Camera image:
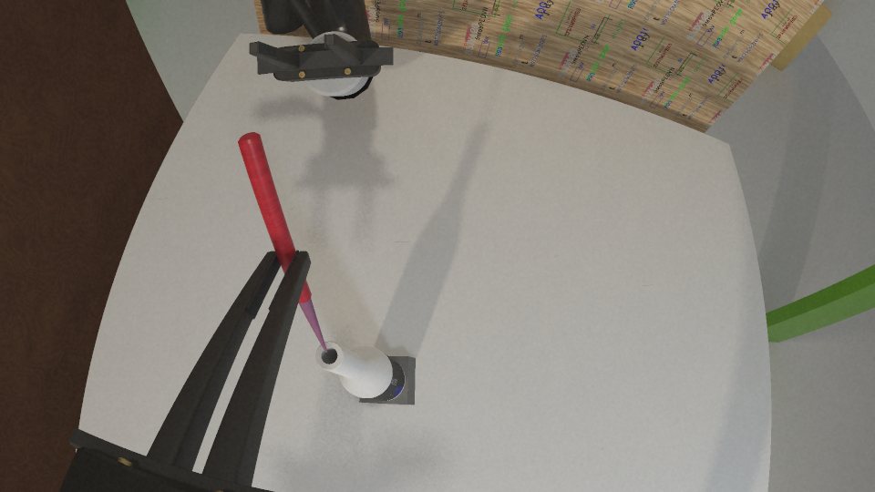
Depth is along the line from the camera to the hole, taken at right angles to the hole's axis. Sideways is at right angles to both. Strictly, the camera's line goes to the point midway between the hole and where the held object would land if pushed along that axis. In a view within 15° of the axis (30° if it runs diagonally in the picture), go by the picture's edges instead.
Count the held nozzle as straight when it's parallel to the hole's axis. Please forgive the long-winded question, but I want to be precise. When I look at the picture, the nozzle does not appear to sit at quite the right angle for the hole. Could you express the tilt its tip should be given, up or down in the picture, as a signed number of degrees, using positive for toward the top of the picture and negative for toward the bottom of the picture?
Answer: +23.4°

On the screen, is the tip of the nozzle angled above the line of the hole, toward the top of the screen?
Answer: No

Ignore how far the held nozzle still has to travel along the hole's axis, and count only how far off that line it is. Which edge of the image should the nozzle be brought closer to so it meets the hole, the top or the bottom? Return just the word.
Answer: bottom

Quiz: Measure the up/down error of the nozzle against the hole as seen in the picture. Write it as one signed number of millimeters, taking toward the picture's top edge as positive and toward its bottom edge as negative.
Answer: +1.3 mm

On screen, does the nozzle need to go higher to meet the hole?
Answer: No
